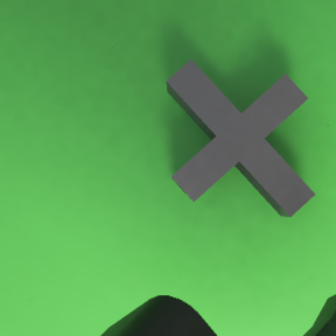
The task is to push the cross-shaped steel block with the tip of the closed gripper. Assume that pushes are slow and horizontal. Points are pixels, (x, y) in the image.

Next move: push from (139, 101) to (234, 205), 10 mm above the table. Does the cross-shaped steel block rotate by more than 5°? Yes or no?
Yes
